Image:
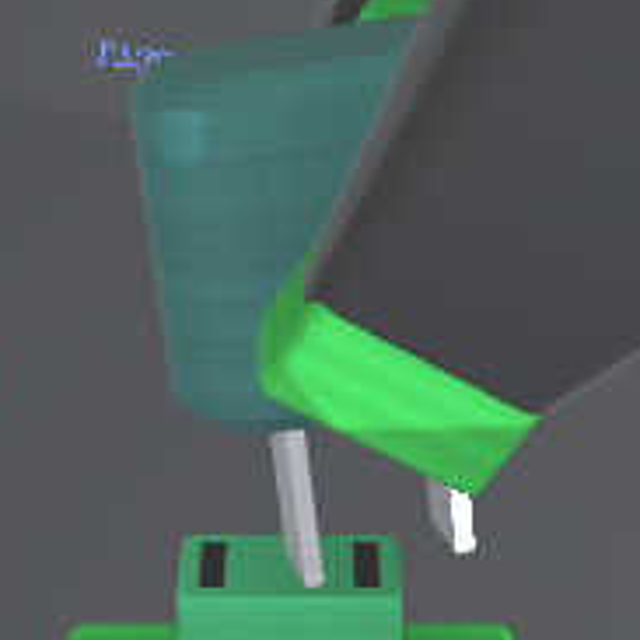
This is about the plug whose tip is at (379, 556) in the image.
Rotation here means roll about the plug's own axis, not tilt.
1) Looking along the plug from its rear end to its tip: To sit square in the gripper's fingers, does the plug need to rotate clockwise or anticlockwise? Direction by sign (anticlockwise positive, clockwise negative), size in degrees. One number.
-15.3
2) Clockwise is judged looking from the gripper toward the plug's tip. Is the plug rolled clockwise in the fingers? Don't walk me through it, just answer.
no
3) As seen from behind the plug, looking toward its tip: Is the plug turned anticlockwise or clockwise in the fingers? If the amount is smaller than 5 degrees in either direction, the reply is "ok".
anticlockwise
